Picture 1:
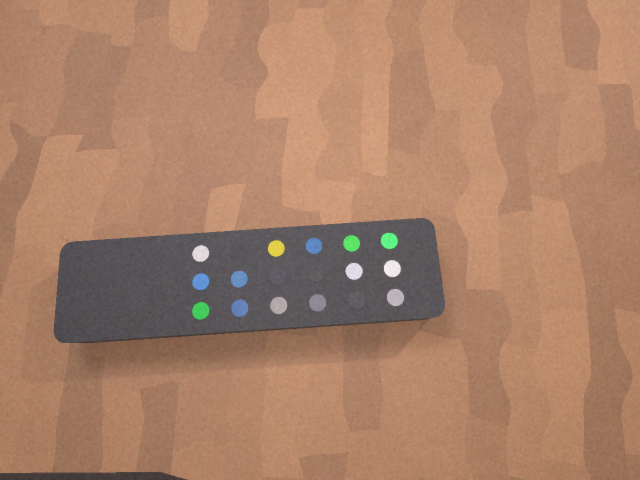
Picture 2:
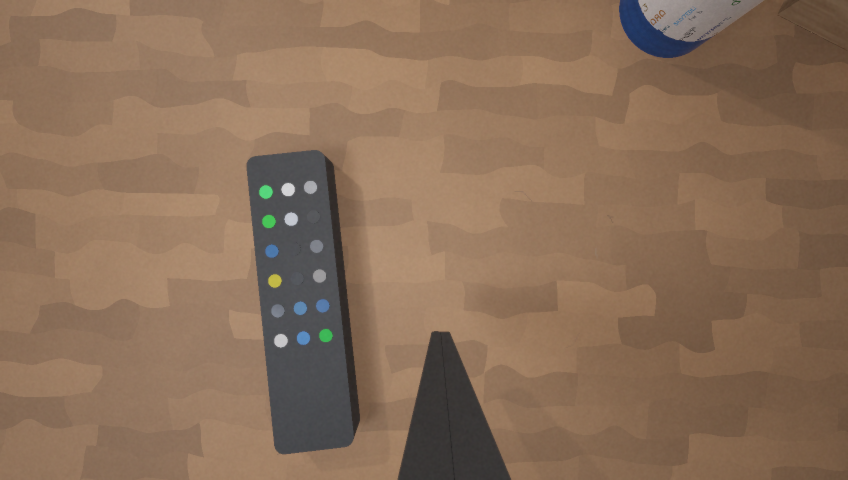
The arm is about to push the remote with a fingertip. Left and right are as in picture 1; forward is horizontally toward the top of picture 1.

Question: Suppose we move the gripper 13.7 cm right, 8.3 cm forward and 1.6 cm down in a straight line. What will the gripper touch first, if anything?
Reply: Nothing
